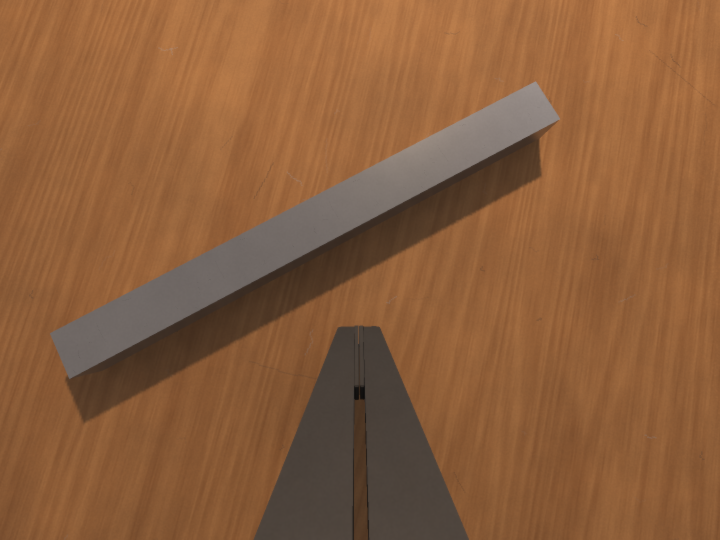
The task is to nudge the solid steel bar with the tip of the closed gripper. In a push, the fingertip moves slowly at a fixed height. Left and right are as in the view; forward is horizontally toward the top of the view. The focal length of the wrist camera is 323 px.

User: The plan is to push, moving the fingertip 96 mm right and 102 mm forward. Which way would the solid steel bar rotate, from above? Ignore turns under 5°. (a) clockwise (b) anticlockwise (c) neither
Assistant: c

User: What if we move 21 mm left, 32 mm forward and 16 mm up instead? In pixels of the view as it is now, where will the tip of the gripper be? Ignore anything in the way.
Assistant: (305, 252)

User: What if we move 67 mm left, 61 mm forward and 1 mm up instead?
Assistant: (210, 194)
